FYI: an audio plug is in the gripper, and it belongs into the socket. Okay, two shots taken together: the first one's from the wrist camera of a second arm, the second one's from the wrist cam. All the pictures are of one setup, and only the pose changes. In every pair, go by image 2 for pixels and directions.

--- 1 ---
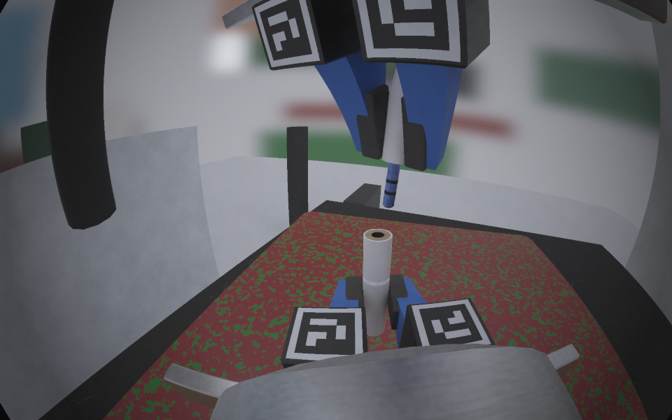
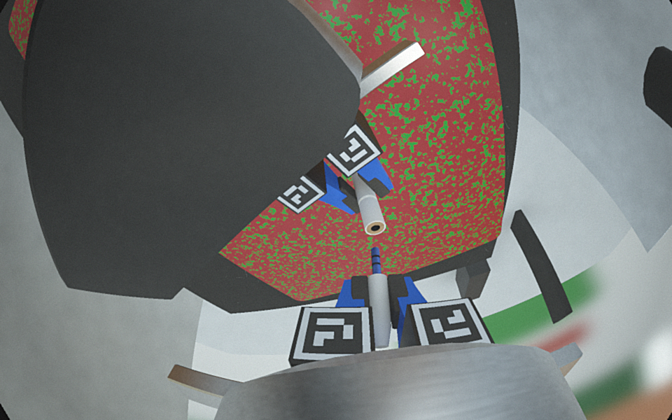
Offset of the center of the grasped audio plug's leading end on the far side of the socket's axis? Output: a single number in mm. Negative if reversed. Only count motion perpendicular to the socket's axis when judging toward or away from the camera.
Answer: 1.5

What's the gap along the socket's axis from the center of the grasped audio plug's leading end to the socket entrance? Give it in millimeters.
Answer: 9.2 mm

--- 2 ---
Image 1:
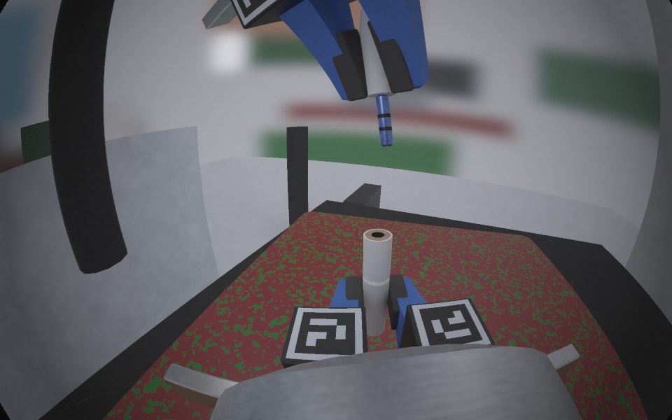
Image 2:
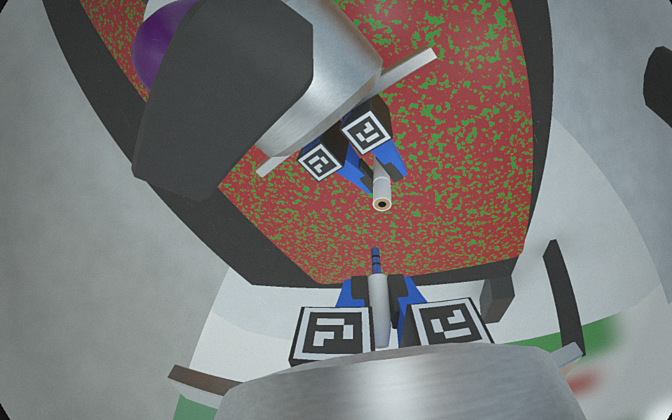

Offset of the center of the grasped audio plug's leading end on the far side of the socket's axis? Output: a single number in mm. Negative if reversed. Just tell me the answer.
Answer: -0.9

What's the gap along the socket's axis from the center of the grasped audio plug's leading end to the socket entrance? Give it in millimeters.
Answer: 27.4 mm
